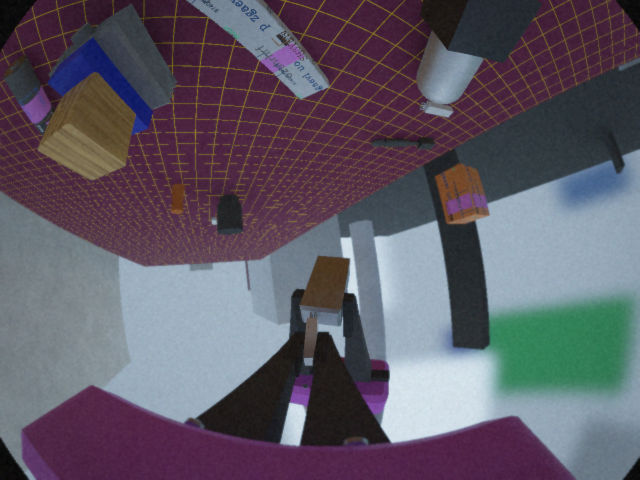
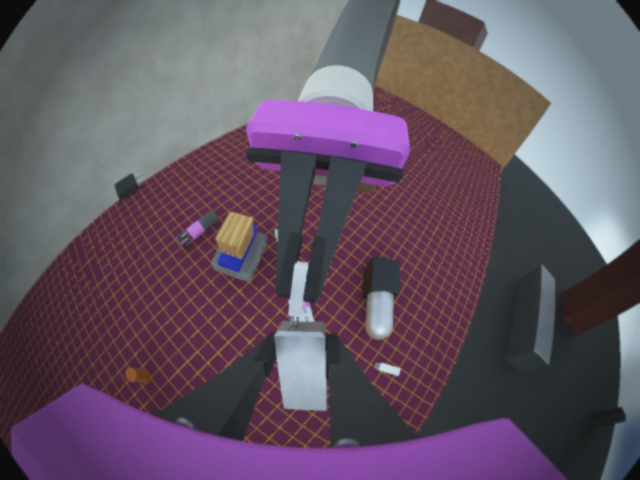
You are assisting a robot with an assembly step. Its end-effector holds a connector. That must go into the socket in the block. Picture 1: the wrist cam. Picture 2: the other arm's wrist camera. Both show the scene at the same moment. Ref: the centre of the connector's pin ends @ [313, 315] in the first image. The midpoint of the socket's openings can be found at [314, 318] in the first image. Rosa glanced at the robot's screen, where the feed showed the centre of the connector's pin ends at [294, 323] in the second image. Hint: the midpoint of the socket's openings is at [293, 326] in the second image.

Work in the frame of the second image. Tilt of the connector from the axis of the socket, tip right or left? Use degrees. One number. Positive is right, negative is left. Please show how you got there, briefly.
Tip at [294, 323]
30 mm back along its center line: [301, 268]
If it were straight, that would be at [291, 267]
The difference has a component of 10.1 px right
At about 2.05 px/mm, that's 10.1 / 2.05 = 4.9 mm
Its rear end leans asin(4.9 / 30) = 9° that way, so its tip points left
Final answer: -9
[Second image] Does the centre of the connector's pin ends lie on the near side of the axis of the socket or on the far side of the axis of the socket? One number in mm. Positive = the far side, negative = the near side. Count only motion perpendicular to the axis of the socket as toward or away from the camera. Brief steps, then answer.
The second image: tip at [294, 323], socket at [293, 326]
The first image: tip at [313, 315], socket at [314, 318]
Let g be the gap along the axis, d the offset away from the second image's camera, and s the offset to the right in the second image
s ≈ 0.5 mm
In the second image it looks 1.9 mm out along the axis: 0.89 g + 0.45 d = 1.9
In the first image it looks -1.6 mm out along the axis: 0.79 g - 0.56 d - 0.26 s = -1.6
Solving: g = 0.5 mm, d = 3.3 mm
Final answer: 3.3
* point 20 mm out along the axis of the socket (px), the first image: [306, 345]
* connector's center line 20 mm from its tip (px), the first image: [311, 342]
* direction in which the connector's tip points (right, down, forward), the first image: [0.02, -0.52, 0.85]
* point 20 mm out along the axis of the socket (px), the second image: [291, 289]
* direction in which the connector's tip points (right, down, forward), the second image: [-0.15, 0.98, 0.11]
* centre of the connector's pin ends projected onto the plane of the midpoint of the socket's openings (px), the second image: [294, 323]
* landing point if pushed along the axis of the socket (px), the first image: [313, 314]
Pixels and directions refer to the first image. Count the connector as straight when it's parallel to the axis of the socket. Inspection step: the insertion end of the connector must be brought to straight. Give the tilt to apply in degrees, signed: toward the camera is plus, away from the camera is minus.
3°
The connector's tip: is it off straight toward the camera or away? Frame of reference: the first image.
Away, by 3°.
